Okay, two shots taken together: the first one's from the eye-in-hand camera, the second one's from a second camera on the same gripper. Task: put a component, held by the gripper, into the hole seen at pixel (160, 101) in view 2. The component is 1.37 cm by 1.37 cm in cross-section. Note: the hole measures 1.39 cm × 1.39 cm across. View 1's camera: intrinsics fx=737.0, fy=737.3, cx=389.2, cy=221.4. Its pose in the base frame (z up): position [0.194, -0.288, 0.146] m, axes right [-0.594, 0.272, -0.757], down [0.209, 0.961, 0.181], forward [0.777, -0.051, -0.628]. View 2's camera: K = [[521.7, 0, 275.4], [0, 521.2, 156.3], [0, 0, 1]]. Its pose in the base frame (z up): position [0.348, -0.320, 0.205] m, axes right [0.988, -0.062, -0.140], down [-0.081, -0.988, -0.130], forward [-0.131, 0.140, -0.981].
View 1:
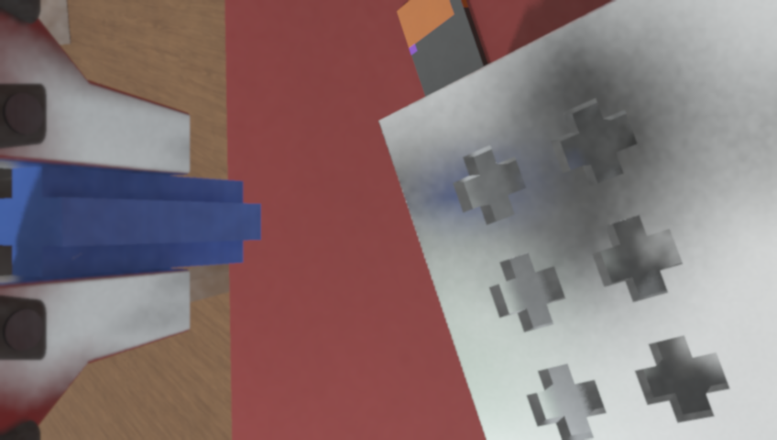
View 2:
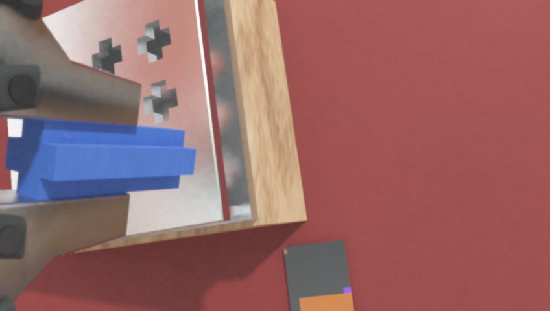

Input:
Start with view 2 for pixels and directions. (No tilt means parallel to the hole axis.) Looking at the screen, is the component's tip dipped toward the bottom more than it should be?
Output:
No
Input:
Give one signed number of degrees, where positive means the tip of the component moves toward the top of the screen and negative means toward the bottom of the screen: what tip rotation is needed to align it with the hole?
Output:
-5
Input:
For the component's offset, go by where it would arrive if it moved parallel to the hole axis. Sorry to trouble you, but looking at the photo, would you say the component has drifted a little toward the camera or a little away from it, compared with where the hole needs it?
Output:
toward
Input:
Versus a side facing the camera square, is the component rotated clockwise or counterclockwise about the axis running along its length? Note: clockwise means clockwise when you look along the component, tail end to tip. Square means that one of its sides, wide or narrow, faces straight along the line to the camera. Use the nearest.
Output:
Clockwise
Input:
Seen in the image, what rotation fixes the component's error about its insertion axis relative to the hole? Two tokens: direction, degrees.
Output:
anticlockwise 19
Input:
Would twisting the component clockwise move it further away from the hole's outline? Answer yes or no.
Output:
Yes
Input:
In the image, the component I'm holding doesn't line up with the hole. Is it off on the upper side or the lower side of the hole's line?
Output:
lower
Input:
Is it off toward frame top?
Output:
No
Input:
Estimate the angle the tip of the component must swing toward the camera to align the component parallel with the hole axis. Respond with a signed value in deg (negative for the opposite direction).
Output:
-3
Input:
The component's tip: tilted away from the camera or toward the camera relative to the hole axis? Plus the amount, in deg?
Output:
Toward, 3°
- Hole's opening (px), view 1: (526,292)
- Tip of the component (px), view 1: (229,221)
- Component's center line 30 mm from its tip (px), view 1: (76,221)
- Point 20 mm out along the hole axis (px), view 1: (479,312)
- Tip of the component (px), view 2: (172,157)
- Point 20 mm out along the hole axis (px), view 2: (117,90)
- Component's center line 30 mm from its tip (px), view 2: (64,157)
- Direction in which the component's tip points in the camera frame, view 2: [0.50, 0.00, 0.87]
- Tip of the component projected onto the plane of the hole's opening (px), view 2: (249,166)
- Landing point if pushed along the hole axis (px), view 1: (357,207)
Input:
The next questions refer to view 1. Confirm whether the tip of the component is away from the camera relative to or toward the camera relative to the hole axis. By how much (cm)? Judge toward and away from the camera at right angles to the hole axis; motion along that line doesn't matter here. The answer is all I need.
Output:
Away, 3.3 cm
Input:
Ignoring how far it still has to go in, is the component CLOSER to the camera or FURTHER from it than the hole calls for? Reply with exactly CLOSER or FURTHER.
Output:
FURTHER
